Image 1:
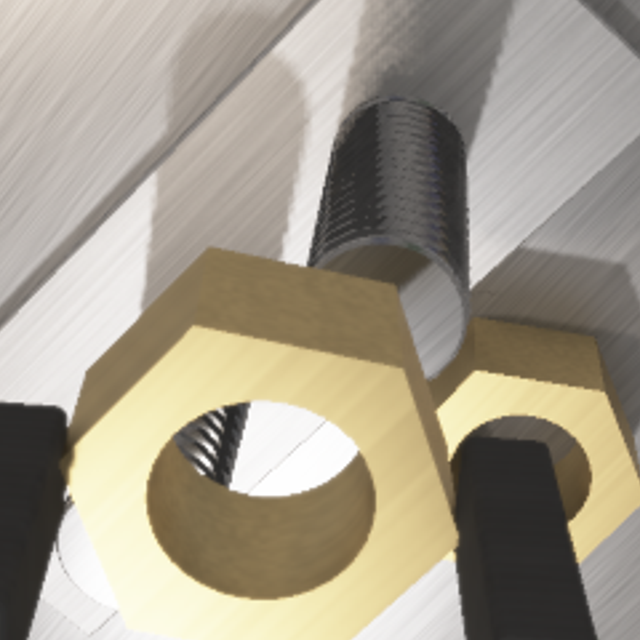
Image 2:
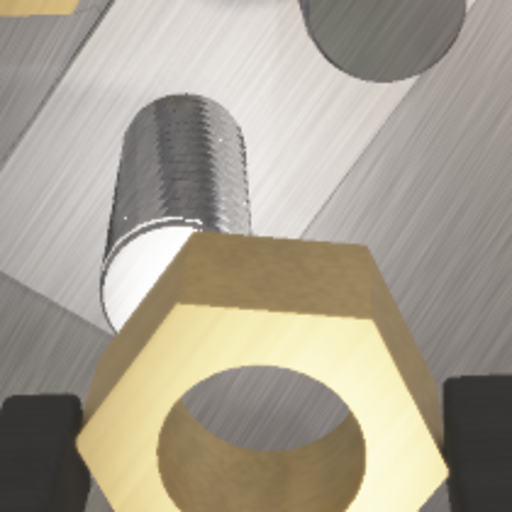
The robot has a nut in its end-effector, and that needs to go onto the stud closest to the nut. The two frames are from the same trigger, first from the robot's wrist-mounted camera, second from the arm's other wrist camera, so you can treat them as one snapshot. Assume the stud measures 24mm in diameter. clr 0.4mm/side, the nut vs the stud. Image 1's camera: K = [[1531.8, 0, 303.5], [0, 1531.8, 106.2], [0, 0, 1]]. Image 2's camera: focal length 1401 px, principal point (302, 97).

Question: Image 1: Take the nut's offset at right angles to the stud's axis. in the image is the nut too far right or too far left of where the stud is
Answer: too far left

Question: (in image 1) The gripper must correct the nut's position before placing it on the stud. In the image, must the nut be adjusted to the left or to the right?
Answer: To the right

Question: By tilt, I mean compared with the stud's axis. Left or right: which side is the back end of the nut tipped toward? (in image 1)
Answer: Right

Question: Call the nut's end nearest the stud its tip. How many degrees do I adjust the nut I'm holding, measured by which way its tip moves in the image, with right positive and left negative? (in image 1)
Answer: 4.5°
